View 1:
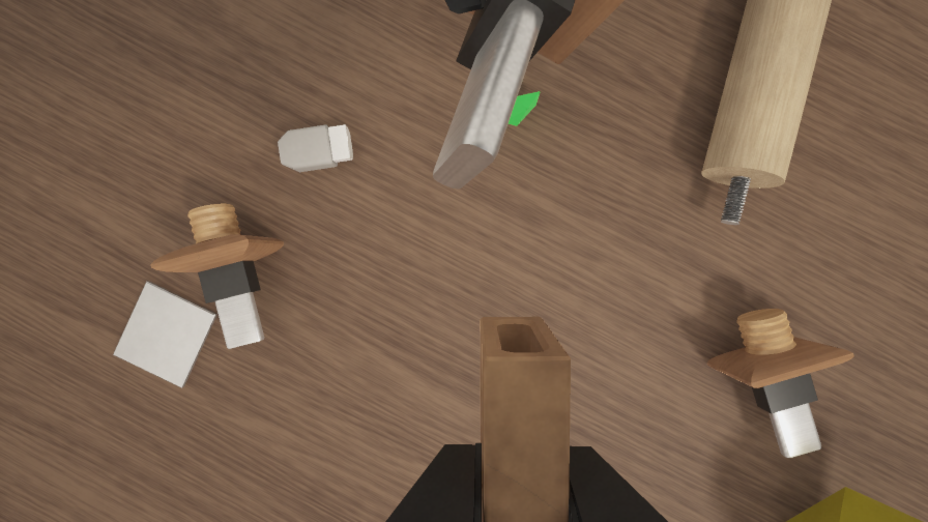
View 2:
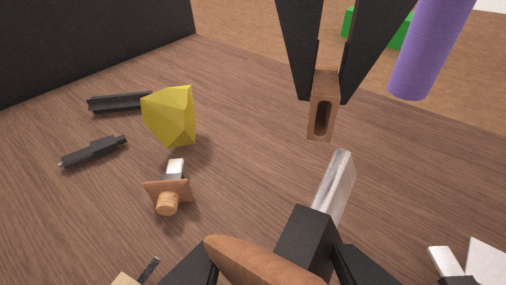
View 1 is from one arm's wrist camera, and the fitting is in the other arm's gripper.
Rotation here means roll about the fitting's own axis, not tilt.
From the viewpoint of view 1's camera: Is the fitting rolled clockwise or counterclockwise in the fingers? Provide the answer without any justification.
clockwise
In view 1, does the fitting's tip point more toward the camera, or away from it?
toward
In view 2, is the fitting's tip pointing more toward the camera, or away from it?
away
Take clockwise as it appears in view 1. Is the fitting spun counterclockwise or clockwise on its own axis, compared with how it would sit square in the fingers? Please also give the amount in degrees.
27° clockwise
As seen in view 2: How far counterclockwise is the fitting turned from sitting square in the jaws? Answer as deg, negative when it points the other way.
27
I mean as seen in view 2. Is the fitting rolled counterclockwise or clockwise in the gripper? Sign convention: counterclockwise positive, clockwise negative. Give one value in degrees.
27
